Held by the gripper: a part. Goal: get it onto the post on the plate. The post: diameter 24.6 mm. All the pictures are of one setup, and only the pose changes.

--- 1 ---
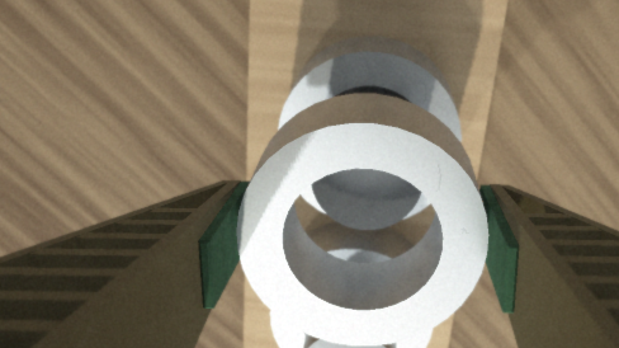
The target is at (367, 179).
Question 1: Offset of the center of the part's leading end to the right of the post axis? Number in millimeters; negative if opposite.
0
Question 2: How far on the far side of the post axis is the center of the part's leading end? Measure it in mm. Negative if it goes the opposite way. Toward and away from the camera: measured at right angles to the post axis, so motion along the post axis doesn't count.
0
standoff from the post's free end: 11 mm

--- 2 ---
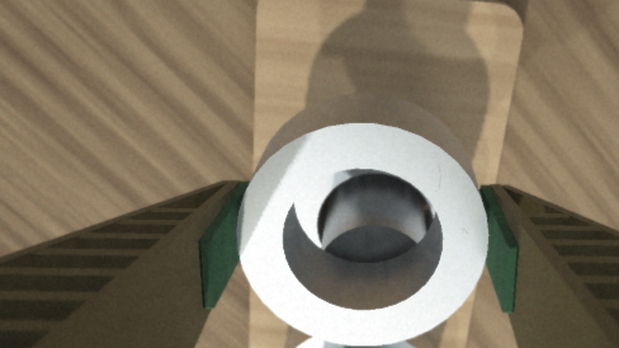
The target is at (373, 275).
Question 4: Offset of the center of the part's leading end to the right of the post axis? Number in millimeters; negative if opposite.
-2
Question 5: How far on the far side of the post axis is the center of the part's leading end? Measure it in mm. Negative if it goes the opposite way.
-18
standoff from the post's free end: 2 mm

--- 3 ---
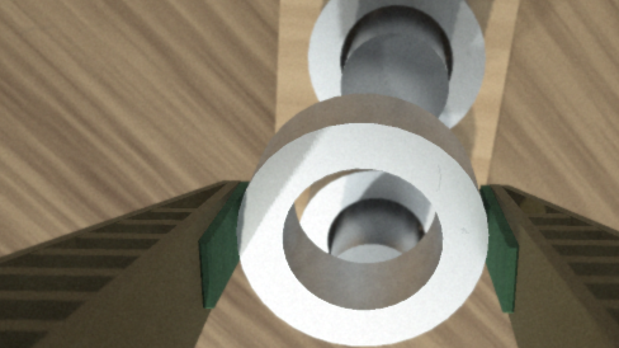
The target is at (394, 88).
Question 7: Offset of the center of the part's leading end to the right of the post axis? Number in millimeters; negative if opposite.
-3
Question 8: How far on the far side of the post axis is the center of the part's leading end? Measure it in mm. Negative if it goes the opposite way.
17
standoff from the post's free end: 26 mm

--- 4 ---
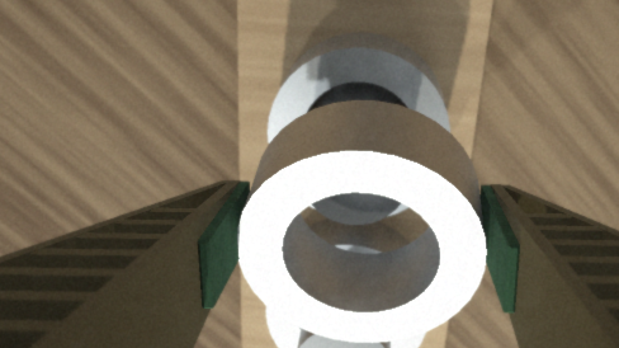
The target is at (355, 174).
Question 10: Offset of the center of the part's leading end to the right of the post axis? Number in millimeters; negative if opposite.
3
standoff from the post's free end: 12 mm

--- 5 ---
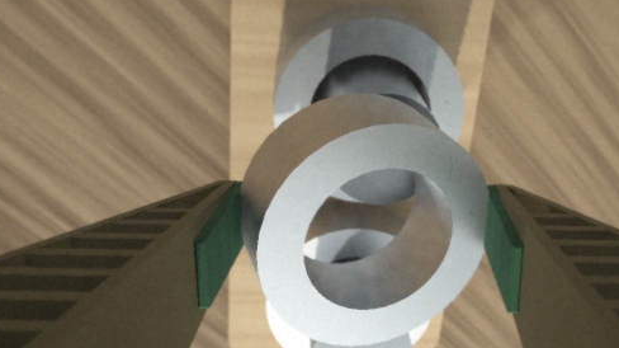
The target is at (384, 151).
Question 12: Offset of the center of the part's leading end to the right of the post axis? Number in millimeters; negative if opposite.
-10
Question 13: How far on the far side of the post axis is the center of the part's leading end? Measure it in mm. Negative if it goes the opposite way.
6
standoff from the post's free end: 6 mm

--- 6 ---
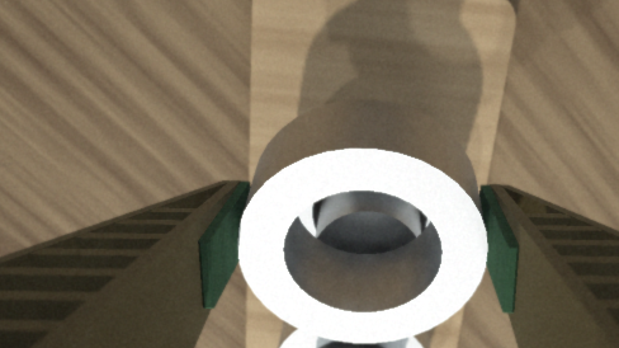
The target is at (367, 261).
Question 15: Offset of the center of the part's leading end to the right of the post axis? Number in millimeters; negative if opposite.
-1
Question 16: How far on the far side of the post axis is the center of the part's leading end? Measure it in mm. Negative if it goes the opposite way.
-18
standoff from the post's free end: 5 mm

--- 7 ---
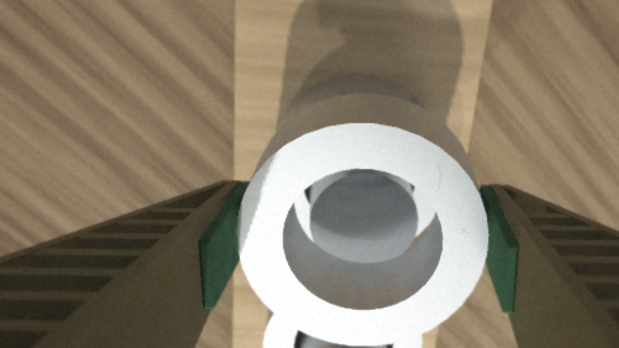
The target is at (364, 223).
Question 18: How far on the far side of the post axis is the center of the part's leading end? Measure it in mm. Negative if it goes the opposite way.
-11
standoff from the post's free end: 12 mm

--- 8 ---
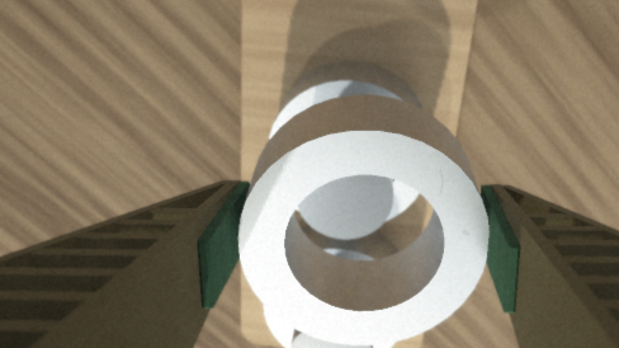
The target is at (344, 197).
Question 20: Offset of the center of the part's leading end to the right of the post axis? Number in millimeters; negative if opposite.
4
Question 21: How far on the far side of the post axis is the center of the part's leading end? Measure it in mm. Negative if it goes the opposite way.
-16
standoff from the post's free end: 29 mm
